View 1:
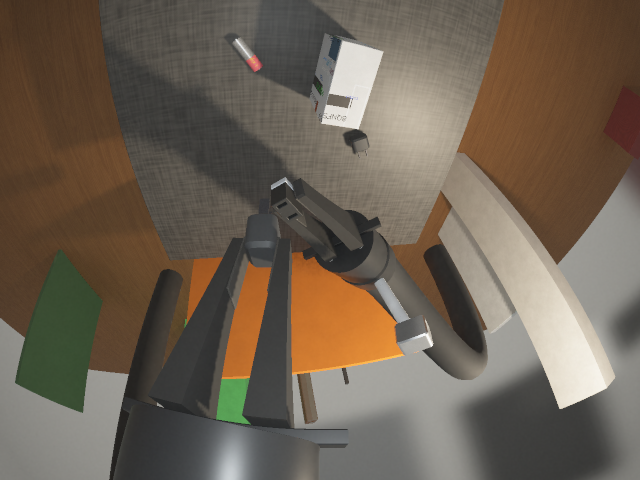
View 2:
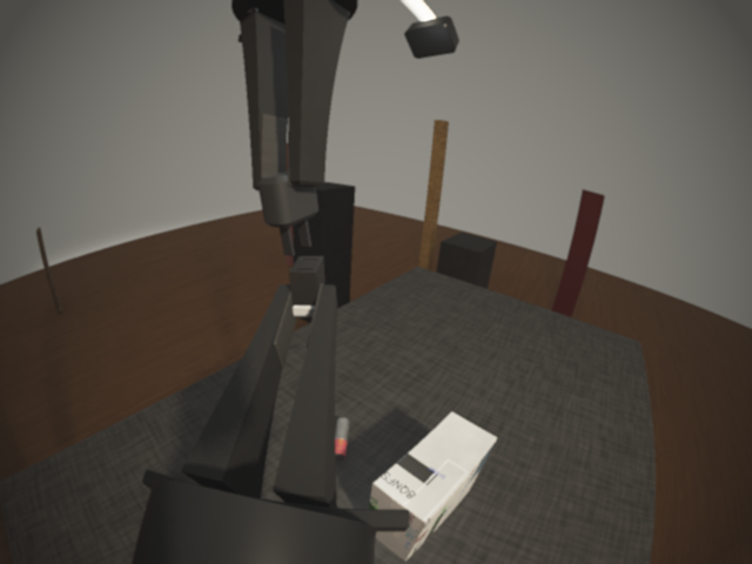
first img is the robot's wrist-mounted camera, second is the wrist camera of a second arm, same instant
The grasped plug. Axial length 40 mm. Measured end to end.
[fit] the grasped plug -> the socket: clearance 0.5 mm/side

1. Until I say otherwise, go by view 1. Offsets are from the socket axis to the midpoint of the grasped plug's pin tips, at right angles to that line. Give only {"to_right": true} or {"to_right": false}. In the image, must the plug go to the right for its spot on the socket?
{"to_right": true}
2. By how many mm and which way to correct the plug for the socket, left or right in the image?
14.1 mm right
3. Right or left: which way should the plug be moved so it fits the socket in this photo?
right
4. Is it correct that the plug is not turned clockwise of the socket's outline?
No
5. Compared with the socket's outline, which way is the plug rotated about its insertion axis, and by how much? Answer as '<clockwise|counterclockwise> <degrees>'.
clockwise 30
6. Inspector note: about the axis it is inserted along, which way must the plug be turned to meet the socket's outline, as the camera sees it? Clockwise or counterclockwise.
counterclockwise
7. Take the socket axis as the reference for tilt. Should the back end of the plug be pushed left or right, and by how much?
Right, 3°
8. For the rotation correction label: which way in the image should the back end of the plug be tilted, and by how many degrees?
Right, 3°
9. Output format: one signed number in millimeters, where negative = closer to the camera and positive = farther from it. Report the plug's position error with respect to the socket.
-6.7
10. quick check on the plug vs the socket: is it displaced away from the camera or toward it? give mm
toward the camera, 6.7 mm
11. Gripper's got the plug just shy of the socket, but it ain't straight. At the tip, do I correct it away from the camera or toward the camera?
Away
